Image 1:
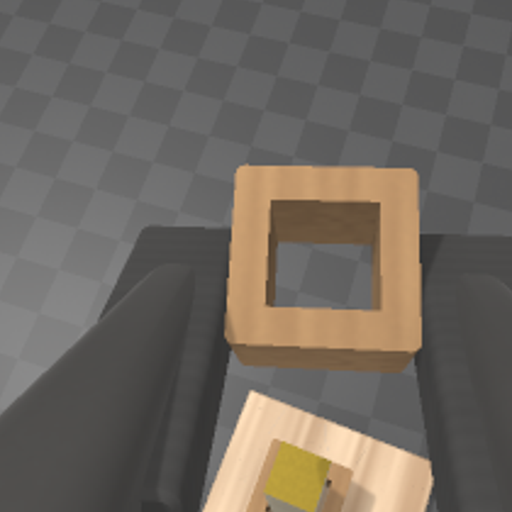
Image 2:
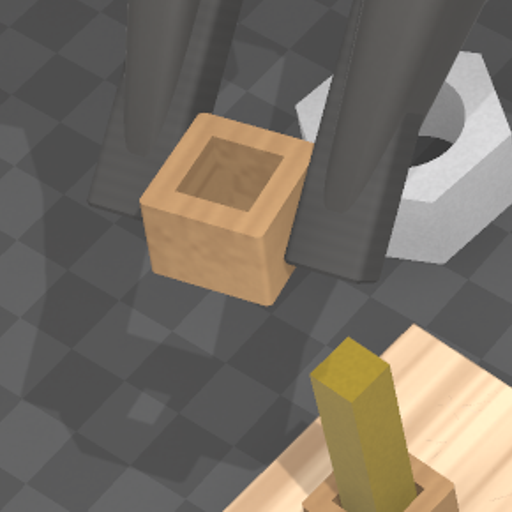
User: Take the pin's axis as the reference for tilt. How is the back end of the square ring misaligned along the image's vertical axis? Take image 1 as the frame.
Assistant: Tilted down
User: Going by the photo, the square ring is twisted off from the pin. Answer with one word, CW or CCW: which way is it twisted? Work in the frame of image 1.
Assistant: CCW
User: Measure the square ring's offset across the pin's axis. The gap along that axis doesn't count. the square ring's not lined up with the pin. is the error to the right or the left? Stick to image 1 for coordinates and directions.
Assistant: to the right
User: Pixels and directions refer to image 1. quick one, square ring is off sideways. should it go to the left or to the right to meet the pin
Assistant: to the left
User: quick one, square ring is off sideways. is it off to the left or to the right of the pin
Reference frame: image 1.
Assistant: to the right
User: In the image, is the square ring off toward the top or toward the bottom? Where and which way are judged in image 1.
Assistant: Top
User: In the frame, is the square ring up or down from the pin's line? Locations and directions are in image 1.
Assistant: It's up from the line in the frame.
